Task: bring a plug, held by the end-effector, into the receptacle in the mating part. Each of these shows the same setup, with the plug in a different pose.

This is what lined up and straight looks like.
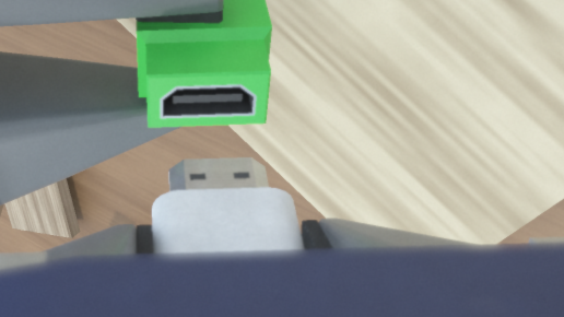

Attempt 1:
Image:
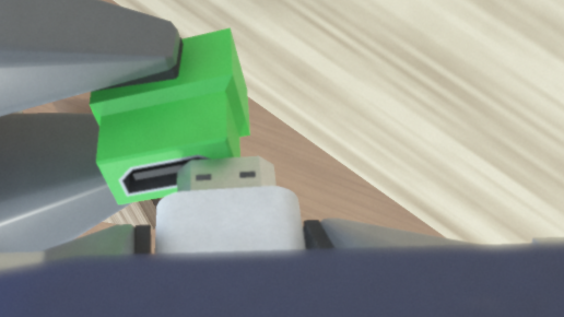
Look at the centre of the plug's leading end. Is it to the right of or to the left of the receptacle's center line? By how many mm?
right, 8.2 mm

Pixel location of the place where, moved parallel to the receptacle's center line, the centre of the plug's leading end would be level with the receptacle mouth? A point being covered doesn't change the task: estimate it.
(225, 166)

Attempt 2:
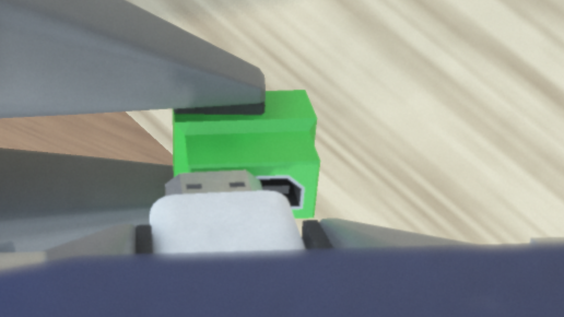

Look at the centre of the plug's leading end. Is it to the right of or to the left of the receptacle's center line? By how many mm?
left, 5.7 mm

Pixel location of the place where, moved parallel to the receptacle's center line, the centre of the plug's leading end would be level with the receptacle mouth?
(211, 178)

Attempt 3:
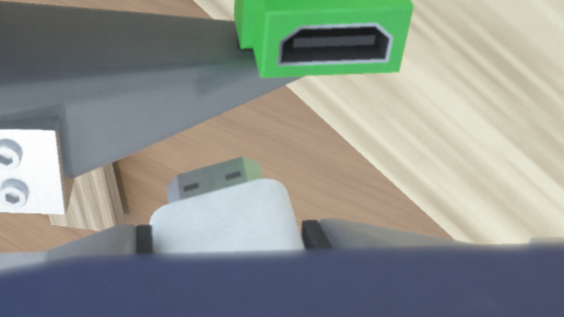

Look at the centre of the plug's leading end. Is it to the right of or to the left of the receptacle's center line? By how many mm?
left, 21.1 mm

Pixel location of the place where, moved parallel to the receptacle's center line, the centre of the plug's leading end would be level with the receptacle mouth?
(209, 151)

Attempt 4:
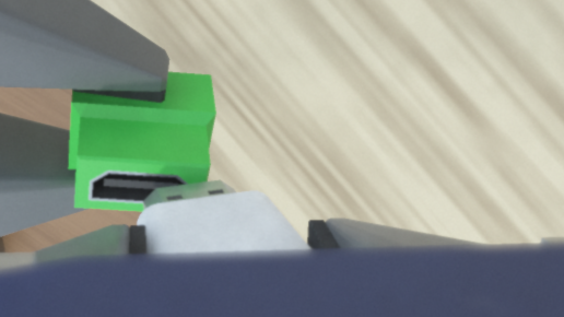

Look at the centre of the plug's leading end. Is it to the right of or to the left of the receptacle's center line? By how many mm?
right, 7.1 mm

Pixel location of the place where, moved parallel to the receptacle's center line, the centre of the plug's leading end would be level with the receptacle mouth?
(188, 190)
